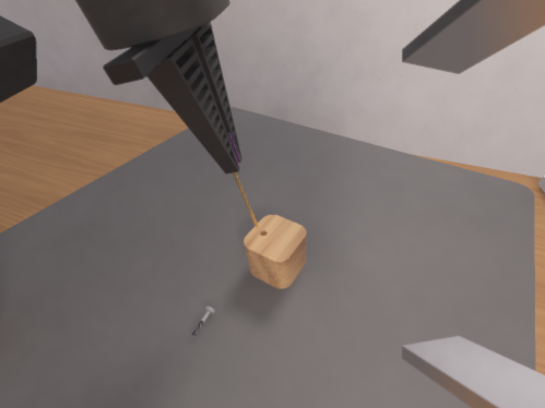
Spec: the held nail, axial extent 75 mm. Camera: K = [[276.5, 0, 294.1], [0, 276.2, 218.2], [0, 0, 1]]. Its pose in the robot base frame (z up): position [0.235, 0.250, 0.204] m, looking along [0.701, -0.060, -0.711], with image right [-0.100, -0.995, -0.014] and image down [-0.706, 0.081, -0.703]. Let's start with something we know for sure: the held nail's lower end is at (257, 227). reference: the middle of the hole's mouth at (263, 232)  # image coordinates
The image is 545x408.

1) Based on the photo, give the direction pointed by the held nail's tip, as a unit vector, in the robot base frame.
[-0.03, -0.18, -0.98]
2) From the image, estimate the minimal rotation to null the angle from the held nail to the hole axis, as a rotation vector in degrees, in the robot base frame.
[10, -2, 0]
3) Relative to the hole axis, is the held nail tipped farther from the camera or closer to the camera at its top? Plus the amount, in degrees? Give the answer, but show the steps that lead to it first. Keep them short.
Tip at (257, 227)
50 mm back along its center line: (235, 176)
If it were straight, that would be at (249, 176)
The difference has a component of 1.9 px farther from the camera
At about 0.9 px/mm, that's 1.9 / 0.9 = 2.1 mm
Its top leans asin(2.1 / 50) = 2° that way, so its tip points closer to the camera
Answer: farther, 2 degrees
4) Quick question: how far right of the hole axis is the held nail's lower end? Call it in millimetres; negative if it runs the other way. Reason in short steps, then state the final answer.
Tip at (257, 227), hole at (263, 232)
Gap along the axis ≈ 6.6 mm
Pushed straight in, it lands at (258, 233)
Its miss has a component of 5.0 px left
Scale that way ≈ 1.25 px/mm
Offset = 5.0 / 1.25 = 4.0 mm
Answer: -4.0
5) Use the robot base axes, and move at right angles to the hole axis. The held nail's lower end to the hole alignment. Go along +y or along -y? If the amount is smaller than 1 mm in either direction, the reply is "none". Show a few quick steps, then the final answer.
Move right ≈ 4.0 mm, along [0.10, -1.00, 0.00]
Move farther from the camera ≈ -0.6 mm, along [1.00, 0.10, 0.00]
y: 4.0 × -1.0 + -0.6 × 0.1 = -4.1 mm
Answer: -y
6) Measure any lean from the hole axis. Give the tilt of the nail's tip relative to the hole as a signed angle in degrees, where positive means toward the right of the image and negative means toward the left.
+10°
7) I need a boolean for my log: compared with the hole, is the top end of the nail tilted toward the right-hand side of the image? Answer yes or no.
no
